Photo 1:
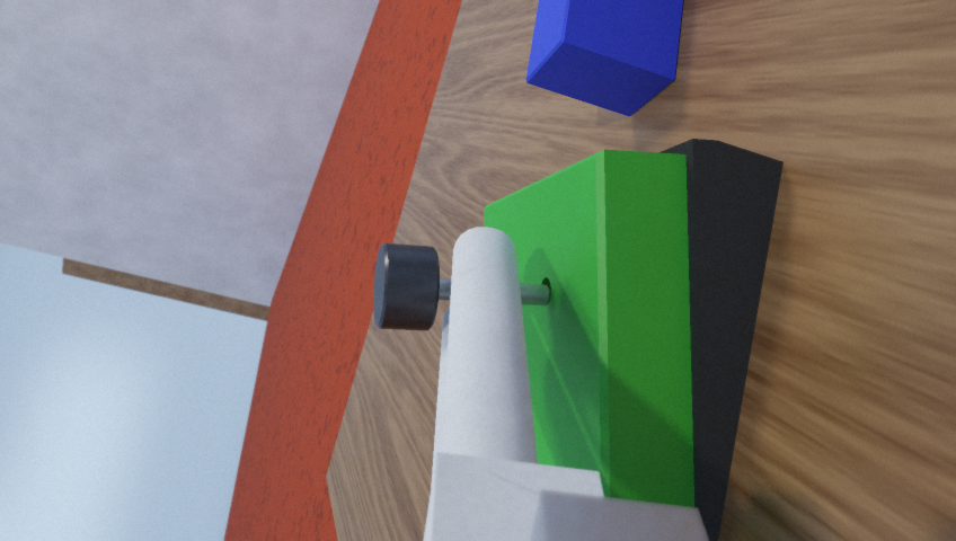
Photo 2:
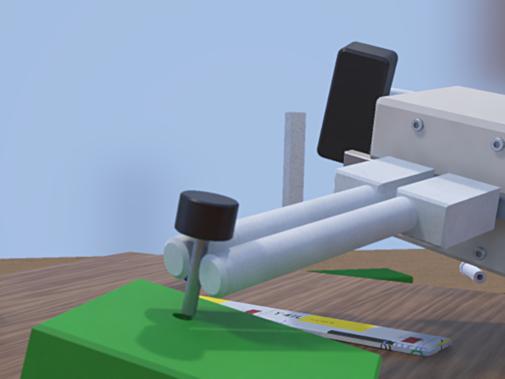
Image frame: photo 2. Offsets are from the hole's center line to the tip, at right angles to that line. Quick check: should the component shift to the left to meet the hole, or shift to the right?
It should shift to the left.
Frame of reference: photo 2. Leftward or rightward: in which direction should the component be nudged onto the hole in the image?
Leftward
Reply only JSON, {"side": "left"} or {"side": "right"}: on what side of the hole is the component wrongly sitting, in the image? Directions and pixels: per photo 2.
{"side": "right"}
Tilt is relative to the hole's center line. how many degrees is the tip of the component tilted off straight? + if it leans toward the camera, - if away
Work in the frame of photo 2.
-3°
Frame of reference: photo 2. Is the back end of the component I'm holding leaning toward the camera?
Yes.
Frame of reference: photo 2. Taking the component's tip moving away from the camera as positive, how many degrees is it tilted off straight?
3°
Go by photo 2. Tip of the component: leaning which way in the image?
Right
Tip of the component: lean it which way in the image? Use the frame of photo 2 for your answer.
Left
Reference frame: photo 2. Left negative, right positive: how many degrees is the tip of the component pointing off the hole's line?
4°
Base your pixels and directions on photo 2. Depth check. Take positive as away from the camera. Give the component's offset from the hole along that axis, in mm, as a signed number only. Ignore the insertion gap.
+2
